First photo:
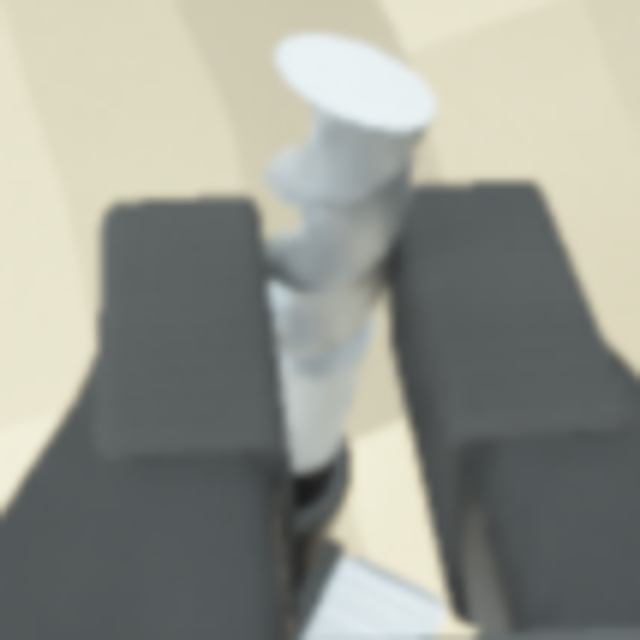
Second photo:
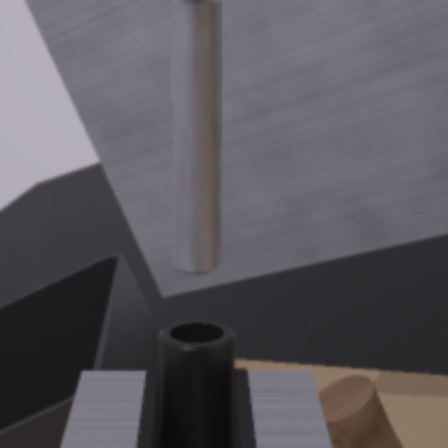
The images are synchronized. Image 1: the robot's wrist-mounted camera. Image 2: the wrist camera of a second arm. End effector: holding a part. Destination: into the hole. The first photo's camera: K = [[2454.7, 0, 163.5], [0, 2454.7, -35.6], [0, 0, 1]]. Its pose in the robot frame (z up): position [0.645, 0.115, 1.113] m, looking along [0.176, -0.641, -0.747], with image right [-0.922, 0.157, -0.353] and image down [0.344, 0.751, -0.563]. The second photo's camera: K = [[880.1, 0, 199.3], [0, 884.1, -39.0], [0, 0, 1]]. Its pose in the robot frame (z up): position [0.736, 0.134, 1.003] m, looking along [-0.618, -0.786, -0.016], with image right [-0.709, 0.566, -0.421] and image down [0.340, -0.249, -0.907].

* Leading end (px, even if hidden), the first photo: (296, 425)
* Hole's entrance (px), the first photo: (285, 463)
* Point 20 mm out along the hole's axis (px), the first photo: (314, 373)
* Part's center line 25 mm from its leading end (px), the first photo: (308, 357)
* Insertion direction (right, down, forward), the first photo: [-0.05, 0.47, 0.88]
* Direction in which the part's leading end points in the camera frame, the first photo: [0.02, 0.34, 0.94]
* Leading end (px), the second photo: (196, 265)
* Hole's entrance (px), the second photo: (197, 332)
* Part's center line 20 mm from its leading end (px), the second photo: (196, 120)
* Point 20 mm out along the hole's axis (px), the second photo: (197, 180)
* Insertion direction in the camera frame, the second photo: [0.00, 1.00, -0.04]
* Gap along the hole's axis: 8.8 mm
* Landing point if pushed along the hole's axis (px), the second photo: (196, 332)
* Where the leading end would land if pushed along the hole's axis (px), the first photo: (284, 462)
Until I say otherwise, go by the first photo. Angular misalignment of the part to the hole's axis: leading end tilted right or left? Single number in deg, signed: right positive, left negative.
1
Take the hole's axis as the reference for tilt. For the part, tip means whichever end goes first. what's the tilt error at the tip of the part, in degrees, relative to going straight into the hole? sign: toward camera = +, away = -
-9°
